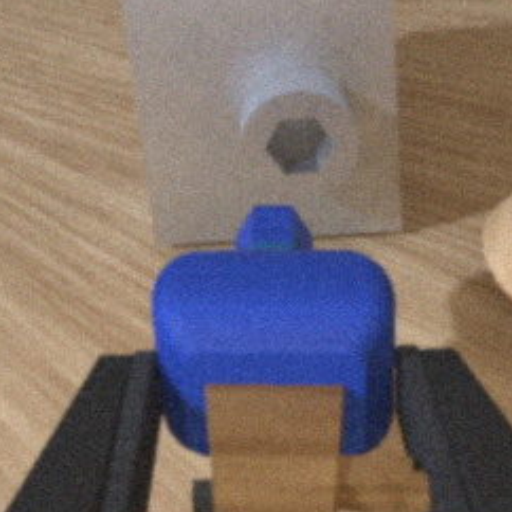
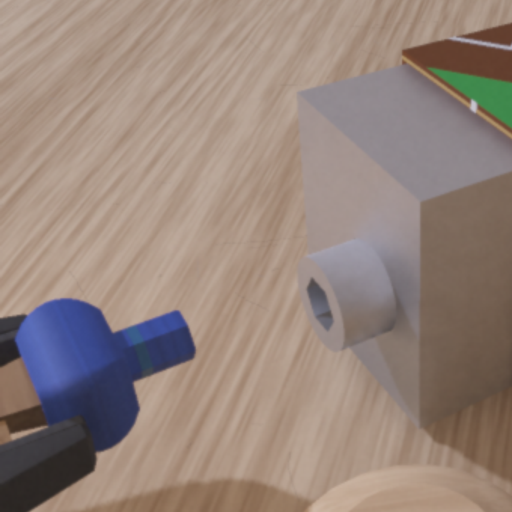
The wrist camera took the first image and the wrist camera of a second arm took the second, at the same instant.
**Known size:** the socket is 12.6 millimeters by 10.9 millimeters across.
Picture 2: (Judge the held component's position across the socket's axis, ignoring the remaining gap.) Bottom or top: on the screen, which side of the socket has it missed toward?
top
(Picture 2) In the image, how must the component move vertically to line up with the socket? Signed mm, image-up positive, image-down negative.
-4 mm
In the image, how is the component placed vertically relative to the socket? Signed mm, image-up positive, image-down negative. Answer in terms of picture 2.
+4 mm
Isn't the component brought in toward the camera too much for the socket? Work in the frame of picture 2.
No
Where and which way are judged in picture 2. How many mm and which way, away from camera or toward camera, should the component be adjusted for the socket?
4 mm toward the camera.
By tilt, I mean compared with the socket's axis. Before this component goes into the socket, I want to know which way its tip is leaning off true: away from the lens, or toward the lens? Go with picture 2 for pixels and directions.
Toward the lens
